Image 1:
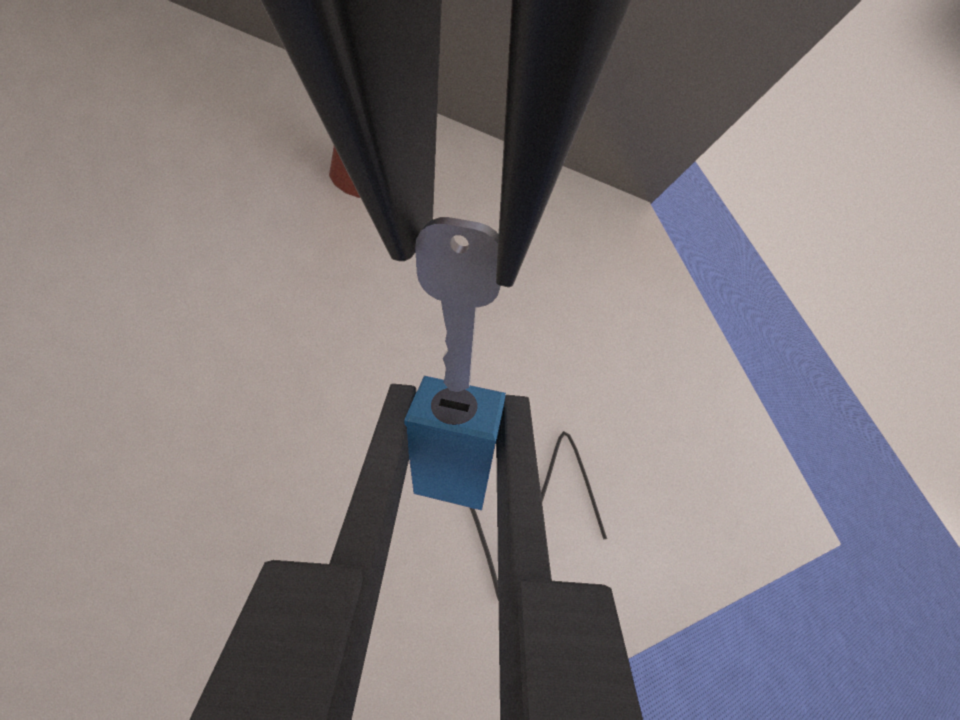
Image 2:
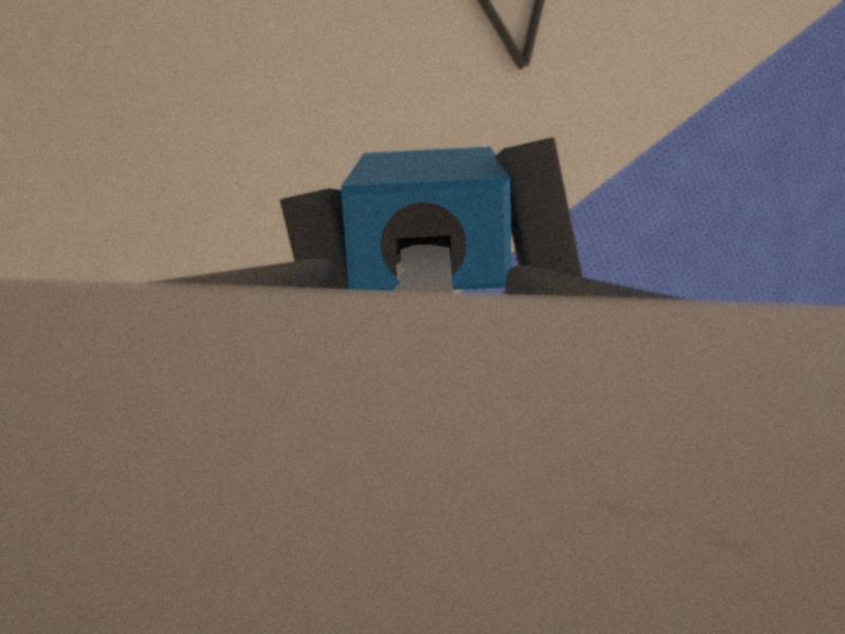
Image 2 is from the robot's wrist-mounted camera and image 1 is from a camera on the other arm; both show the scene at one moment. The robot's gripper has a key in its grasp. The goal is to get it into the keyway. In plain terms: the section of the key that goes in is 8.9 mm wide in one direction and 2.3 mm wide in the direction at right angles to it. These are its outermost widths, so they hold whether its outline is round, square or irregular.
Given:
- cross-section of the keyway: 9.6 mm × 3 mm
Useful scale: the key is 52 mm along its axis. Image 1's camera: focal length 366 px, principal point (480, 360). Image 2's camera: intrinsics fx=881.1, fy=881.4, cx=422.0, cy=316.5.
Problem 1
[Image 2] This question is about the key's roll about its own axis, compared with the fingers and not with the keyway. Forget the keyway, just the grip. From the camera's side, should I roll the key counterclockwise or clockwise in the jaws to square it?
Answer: clockwise
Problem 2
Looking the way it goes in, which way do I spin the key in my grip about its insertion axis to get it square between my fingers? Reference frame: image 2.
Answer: Clockwise
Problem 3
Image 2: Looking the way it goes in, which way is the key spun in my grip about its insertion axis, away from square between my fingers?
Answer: Counterclockwise
